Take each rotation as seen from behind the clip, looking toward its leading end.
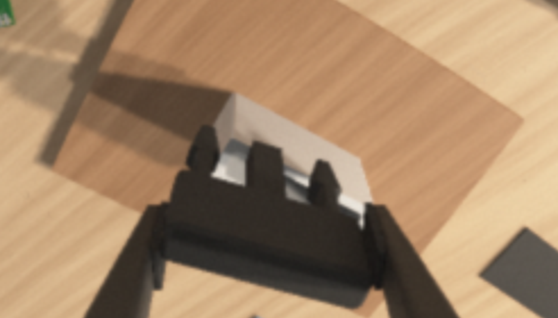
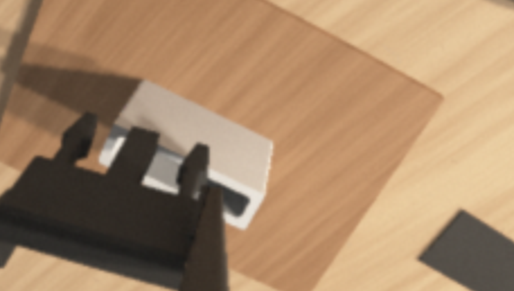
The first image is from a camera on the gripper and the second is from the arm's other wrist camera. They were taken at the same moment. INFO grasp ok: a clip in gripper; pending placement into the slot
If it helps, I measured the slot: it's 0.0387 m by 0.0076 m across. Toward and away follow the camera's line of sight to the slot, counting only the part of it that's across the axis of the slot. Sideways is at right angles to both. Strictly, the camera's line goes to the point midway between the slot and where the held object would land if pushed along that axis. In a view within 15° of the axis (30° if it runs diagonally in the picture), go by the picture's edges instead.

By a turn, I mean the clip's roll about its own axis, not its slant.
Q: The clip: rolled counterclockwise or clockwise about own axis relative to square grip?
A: clockwise
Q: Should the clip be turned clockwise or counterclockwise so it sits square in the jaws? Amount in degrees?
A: counterclockwise, 18.1 degrees
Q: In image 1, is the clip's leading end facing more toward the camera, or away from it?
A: away
